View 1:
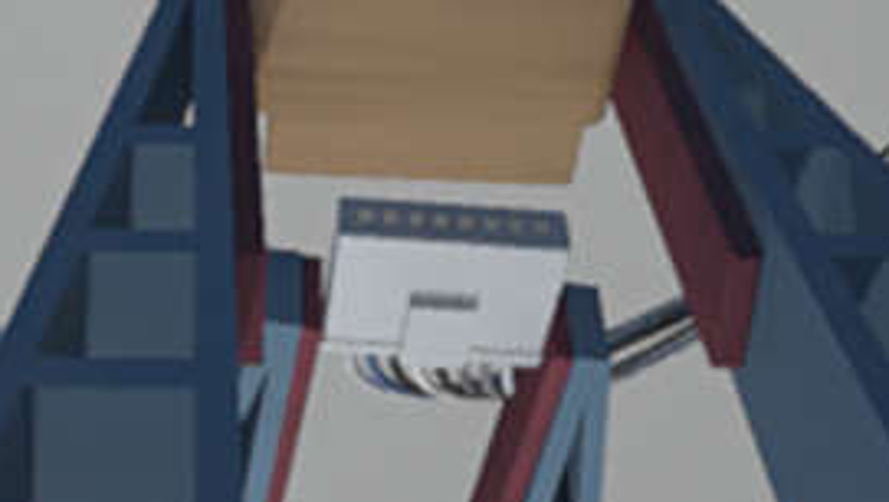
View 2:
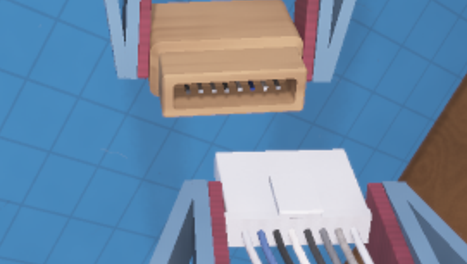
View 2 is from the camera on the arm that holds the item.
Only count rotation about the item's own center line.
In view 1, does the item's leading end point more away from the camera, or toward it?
Toward
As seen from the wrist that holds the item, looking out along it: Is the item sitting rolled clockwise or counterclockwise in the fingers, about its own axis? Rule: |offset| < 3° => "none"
none
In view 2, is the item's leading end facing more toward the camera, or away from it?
Away
